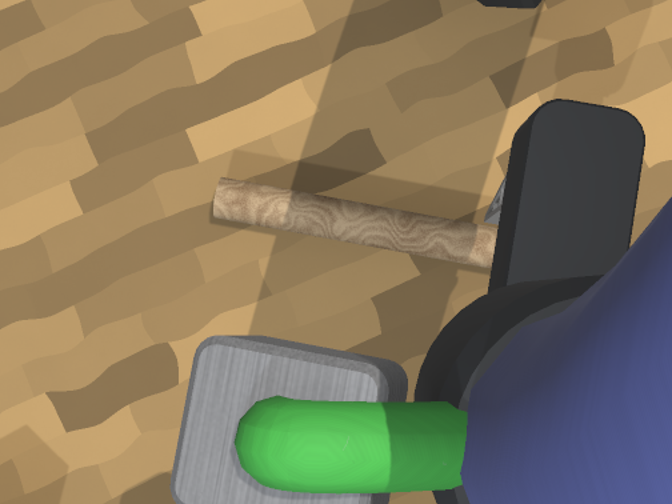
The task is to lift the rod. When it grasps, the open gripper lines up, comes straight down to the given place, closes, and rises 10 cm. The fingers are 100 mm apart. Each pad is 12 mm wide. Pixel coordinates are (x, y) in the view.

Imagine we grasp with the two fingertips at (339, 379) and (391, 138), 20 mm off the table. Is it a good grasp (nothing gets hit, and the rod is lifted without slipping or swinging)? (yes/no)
no
